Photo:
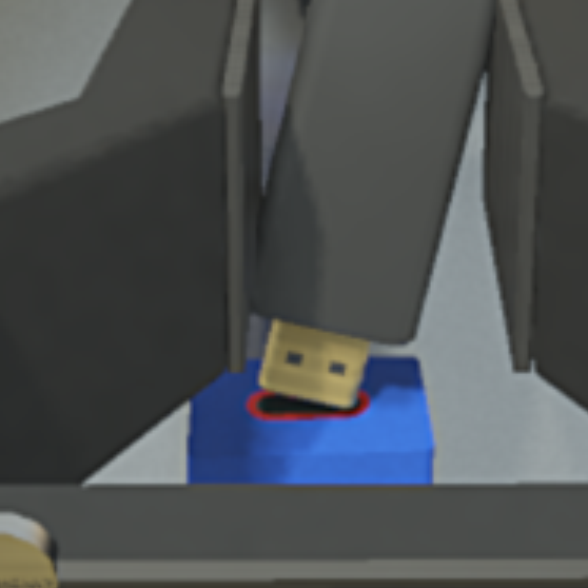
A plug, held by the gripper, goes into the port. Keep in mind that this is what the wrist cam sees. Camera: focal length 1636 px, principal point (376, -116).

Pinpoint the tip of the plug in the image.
(306, 394)
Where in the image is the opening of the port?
(308, 403)
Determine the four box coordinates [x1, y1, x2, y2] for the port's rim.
[256, 392, 361, 415]
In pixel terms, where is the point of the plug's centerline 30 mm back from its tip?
(393, 51)
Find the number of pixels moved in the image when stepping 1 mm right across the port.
11.7
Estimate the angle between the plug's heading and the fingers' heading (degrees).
100 degrees
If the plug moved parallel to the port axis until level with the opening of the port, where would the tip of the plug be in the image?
(306, 422)
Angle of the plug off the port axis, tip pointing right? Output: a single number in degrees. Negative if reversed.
-14
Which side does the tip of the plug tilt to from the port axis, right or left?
Left
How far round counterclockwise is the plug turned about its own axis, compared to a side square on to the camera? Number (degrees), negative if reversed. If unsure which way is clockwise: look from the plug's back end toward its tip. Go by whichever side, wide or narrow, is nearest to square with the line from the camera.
+6
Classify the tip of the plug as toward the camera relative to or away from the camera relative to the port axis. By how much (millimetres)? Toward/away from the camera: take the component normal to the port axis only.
Toward, 2.8 mm
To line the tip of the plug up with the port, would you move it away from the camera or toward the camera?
Away
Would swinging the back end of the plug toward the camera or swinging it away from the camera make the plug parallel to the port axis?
Toward
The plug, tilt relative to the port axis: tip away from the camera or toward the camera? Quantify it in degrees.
Toward, 8 degrees
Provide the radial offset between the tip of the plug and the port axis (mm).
2.8 mm
